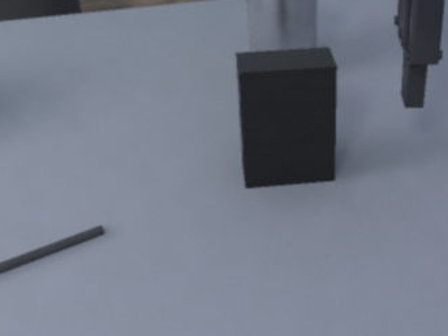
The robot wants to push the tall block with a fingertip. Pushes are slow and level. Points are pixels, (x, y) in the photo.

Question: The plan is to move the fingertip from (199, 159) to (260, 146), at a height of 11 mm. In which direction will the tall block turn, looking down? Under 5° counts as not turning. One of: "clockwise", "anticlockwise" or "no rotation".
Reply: clockwise
